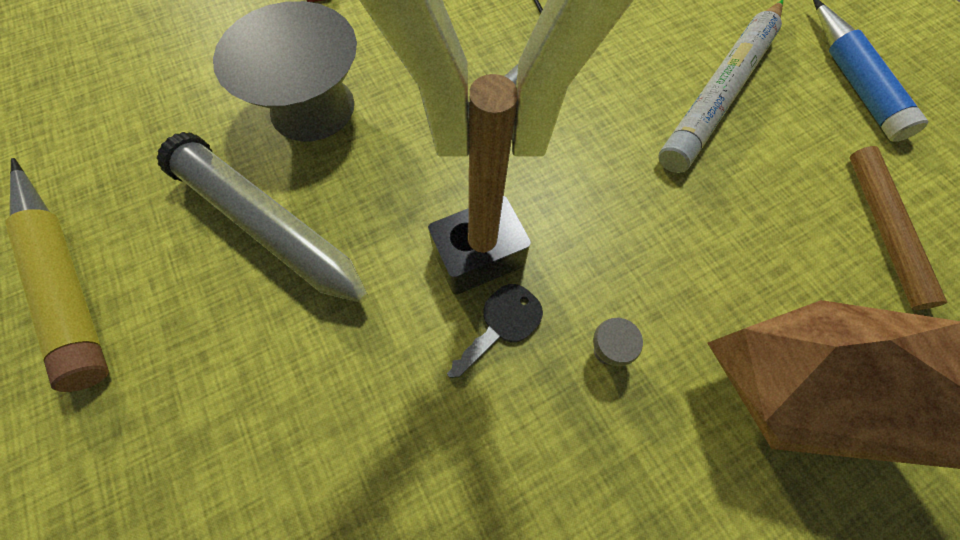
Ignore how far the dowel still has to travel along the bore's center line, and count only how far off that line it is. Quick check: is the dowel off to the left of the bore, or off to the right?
It's off to the right.
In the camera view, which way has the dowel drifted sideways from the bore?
To the right
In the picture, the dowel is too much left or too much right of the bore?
Too much right
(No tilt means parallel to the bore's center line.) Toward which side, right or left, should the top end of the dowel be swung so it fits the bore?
left
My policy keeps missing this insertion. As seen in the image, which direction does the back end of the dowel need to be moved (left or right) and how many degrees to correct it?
Left, 1.6 degrees
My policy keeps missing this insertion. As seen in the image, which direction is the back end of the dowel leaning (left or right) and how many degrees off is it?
Right, 1.6 degrees
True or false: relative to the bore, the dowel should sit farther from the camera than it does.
True
